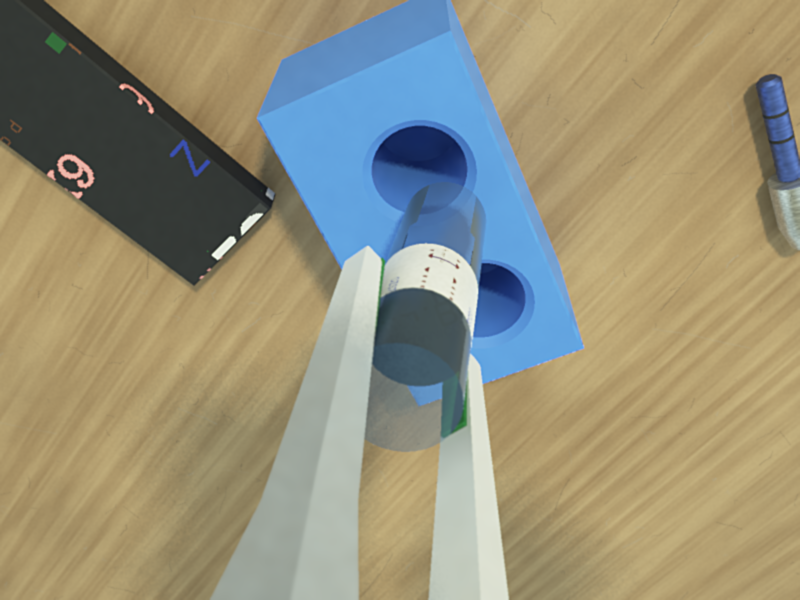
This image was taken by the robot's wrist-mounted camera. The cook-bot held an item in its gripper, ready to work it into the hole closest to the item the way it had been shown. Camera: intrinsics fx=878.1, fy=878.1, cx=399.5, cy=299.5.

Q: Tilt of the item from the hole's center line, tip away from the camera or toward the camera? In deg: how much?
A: away, 7°
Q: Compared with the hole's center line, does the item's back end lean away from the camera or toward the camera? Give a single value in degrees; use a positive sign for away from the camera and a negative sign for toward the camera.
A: -7
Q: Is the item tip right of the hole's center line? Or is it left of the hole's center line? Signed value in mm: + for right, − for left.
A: 5.3
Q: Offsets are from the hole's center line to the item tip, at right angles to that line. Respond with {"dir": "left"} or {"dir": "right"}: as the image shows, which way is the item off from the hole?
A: {"dir": "right"}
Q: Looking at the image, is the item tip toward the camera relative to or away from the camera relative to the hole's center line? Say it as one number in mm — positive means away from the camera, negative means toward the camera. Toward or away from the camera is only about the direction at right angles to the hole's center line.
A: 6.2
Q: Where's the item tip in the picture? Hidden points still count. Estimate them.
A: [445, 219]
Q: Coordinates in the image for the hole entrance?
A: [419, 174]
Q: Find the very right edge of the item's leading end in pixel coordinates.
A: [482, 219]
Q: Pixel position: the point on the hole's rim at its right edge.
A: [467, 172]
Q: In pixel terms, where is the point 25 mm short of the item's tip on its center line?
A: [434, 263]
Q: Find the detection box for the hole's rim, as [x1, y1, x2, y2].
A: [371, 128, 467, 218]
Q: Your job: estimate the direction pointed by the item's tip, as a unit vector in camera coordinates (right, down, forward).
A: [0.13, -0.42, 0.90]
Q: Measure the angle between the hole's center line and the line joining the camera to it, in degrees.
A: 24°
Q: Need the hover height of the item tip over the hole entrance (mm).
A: 10.8 mm
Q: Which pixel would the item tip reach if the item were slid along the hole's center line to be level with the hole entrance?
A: [444, 198]
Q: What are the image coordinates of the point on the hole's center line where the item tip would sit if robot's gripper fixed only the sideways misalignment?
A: [419, 195]
